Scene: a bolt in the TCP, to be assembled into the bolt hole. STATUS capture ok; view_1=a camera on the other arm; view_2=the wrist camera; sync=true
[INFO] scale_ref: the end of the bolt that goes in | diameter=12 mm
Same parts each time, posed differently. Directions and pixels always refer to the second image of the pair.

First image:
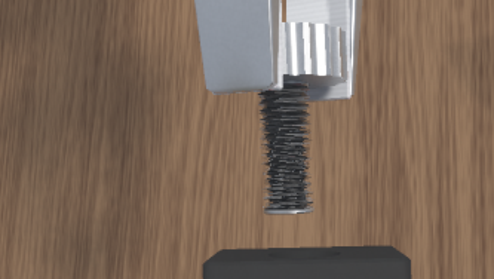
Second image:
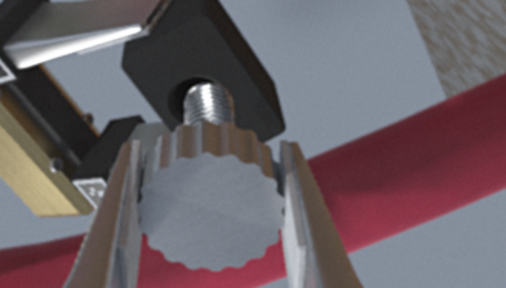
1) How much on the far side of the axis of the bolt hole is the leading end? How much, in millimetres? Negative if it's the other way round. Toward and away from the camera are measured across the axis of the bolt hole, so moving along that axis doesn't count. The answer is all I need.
-5.1
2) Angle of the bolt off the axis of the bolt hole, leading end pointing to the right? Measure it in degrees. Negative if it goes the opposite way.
2
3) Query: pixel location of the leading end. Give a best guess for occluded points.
(208, 102)
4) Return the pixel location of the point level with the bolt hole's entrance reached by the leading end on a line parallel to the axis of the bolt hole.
(207, 83)
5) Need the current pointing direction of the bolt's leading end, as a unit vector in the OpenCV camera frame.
[0.04, -0.41, 0.91]

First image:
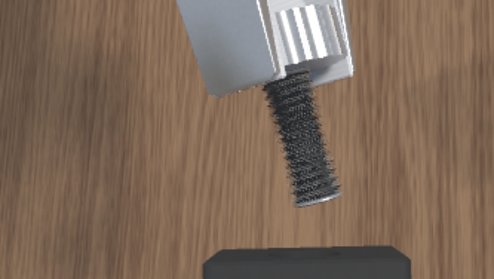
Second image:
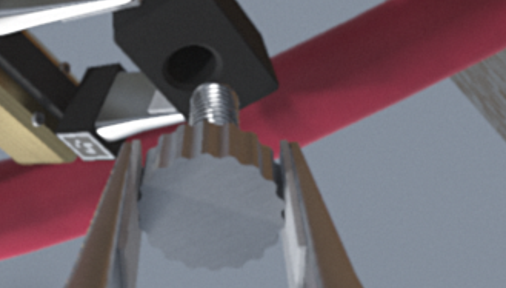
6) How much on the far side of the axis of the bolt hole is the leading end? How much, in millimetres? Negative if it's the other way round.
2.4
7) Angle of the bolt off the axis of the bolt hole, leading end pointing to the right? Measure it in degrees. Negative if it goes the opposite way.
9
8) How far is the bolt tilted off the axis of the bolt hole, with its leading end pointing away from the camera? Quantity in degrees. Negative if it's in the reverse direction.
11
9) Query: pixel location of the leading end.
(214, 101)
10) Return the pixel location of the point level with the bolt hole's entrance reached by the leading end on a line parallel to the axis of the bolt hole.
(208, 72)
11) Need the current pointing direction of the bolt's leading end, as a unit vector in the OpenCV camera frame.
[0.08, -0.42, 0.90]

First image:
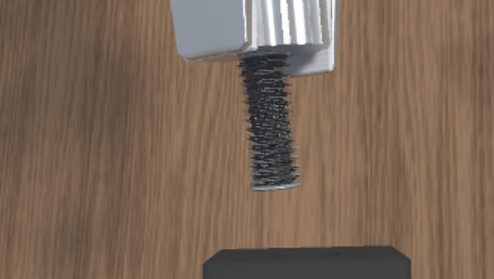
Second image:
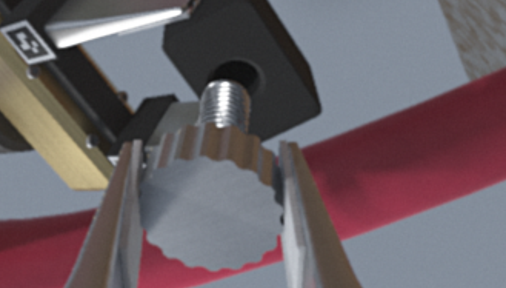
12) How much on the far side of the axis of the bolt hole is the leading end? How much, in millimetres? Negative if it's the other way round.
-5.0
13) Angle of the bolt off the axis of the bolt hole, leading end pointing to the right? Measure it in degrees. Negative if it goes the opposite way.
7
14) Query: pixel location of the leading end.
(226, 99)
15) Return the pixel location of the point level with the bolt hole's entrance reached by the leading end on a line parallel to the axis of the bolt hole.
(224, 68)
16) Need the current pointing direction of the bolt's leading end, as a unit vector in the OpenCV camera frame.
[0.16, -0.44, 0.88]

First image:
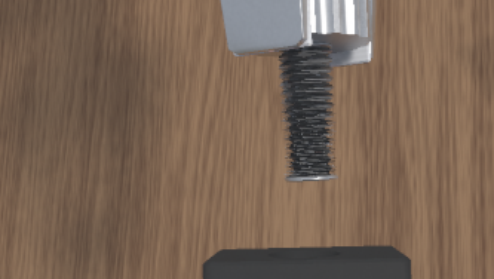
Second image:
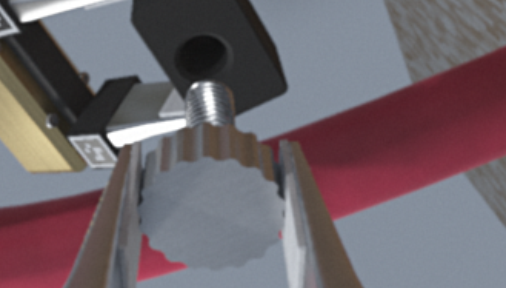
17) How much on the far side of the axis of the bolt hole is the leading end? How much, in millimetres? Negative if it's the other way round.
2.0
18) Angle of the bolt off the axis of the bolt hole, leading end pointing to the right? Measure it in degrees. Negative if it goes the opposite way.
3
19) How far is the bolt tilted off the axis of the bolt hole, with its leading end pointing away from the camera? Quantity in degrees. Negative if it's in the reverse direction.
0
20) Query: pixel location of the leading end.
(209, 99)
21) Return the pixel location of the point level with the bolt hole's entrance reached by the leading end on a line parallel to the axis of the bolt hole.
(206, 65)
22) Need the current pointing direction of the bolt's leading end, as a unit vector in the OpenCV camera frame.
[0.04, -0.44, 0.90]

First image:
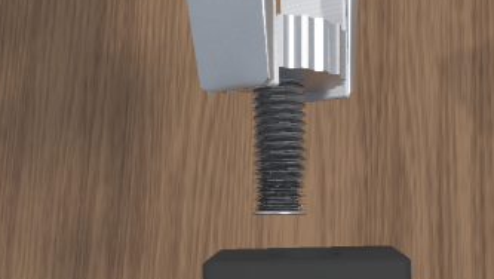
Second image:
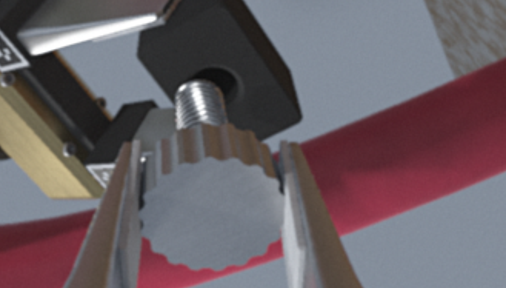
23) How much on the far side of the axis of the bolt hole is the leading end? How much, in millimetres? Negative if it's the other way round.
-3.6
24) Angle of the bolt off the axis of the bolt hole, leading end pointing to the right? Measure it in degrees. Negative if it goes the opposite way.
-3
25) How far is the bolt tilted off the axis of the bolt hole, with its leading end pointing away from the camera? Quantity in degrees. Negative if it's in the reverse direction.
0
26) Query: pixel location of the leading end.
(198, 99)
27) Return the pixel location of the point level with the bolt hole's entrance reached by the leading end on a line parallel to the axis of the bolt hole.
(198, 80)
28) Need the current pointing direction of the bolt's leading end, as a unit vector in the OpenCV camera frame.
[-0.03, -0.44, 0.90]

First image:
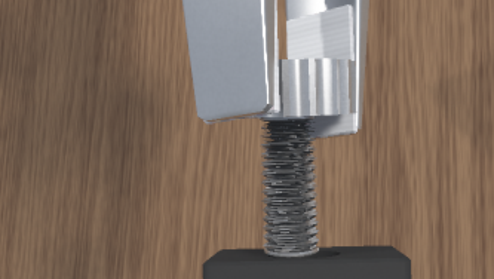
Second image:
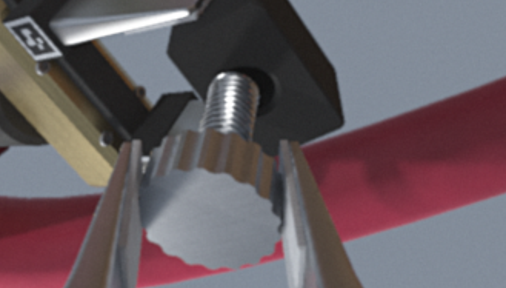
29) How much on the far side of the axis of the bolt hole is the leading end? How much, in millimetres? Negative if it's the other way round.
-0.9
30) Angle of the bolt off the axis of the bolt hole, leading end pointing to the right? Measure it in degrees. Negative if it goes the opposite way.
6
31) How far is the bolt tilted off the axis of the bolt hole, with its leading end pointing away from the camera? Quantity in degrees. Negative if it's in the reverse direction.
-4
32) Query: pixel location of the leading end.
(234, 90)
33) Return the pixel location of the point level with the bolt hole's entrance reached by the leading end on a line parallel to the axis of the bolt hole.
(234, 88)
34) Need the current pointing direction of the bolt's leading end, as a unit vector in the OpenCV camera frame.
[0.22, -0.54, 0.81]
